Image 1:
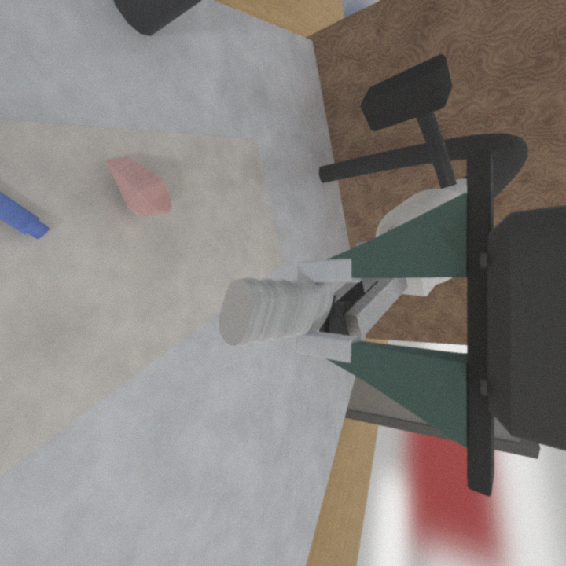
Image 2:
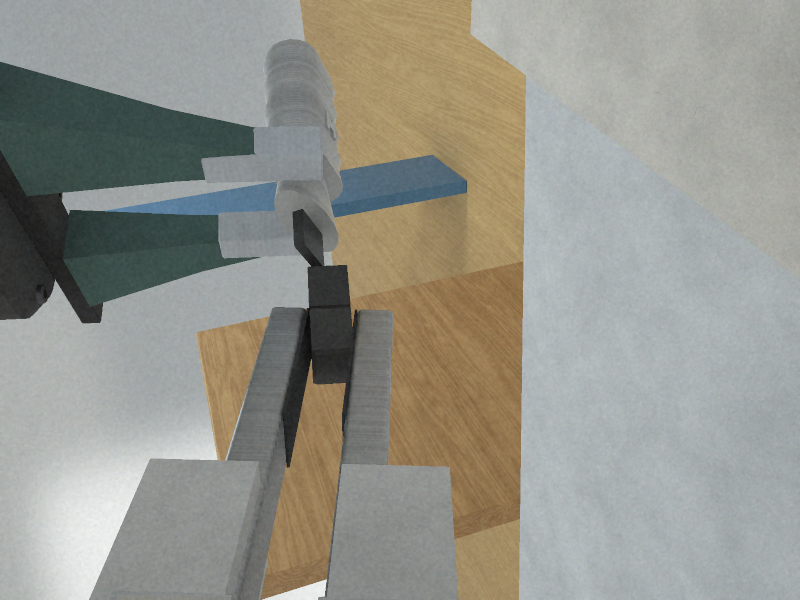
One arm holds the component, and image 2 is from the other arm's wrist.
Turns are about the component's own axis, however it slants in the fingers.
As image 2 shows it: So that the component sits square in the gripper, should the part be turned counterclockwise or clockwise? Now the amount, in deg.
Clockwise, 23 deg
